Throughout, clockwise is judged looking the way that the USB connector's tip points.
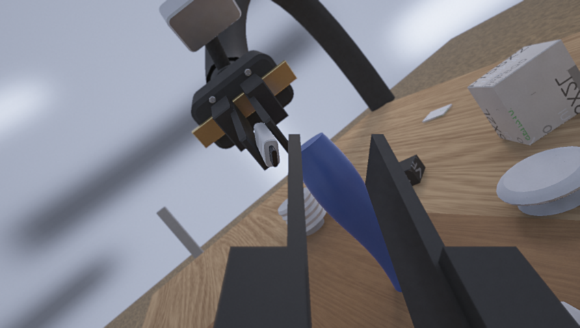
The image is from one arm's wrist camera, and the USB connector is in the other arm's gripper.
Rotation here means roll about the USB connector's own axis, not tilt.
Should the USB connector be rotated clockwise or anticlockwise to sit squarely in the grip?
clockwise
